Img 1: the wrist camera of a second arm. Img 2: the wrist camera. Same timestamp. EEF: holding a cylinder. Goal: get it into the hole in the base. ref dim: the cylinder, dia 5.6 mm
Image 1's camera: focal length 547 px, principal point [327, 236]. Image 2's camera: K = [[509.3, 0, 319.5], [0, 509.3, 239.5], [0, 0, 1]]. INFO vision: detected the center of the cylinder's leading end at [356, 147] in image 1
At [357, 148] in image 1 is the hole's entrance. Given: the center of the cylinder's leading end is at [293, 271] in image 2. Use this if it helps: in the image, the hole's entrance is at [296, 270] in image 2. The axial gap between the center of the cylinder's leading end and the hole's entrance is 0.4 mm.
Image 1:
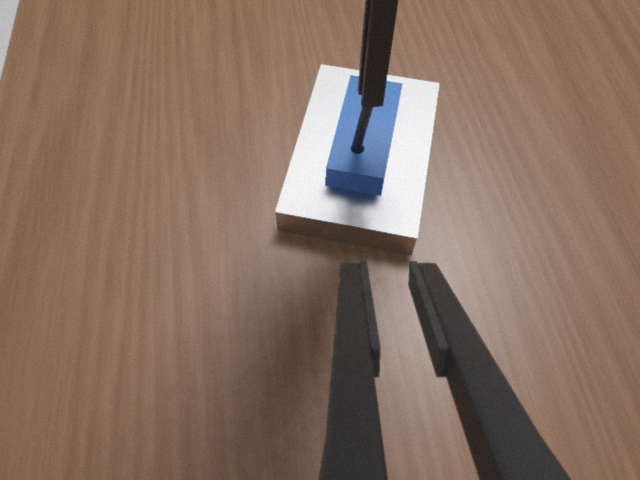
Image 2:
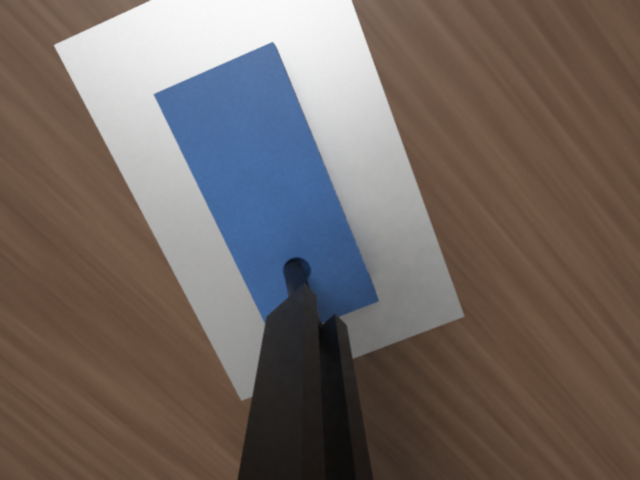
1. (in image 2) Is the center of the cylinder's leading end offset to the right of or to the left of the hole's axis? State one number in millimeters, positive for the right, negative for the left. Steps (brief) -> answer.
Tip at [293, 271], hole at [296, 270]
Gap along the axis ≈ 0.4 mm
Pushed straight in, it lands at [293, 270]
Its miss has a component of 3.2 px to the left
Scale that way ≈ 3.59 px/mm
Offset = 3.2 / 3.59 = 0.9 mm
Answer: -0.9
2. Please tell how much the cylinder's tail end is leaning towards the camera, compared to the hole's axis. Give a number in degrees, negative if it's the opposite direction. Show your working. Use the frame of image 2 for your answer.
If it were straight, the cylinder would be seen about 20° from end-on
It's seen about 16° from end-on
Its tail end leans 20 - 16 = 4° nearer to the camera, so its tip points further from the camera
Answer: 4
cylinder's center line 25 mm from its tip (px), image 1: [365, 115]
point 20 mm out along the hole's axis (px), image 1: [360, 123]
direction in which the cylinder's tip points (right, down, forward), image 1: [-0.14, 0.52, 0.84]
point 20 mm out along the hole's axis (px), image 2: [295, 299]
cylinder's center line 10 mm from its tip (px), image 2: [296, 281]
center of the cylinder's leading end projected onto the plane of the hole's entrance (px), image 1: [356, 147]
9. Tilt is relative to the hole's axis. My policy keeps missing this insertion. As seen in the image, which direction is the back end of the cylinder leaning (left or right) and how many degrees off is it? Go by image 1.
Right, 7 degrees
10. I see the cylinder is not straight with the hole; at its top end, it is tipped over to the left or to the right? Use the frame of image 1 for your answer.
It is tipped to the right.
